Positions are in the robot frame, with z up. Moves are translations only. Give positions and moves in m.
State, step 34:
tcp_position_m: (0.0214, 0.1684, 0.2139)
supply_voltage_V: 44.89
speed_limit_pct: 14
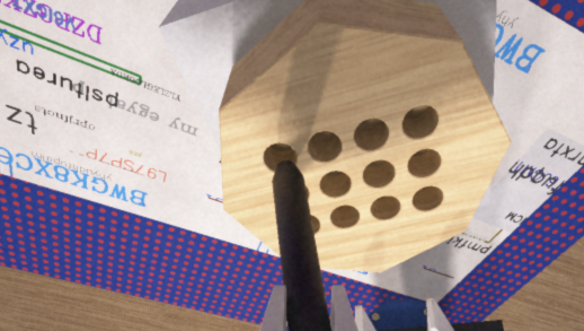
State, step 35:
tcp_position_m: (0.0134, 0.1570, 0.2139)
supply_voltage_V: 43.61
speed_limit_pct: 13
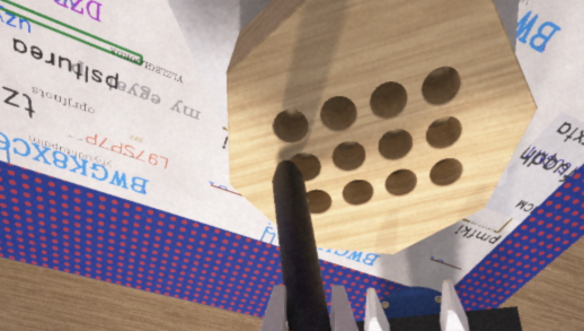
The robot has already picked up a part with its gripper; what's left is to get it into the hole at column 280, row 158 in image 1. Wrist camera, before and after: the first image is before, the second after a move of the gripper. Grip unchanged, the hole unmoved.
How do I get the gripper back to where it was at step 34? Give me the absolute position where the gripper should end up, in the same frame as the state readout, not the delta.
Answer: (0.0214, 0.1684, 0.2139)

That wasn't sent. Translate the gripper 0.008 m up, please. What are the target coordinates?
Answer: (0.0134, 0.1570, 0.2219)
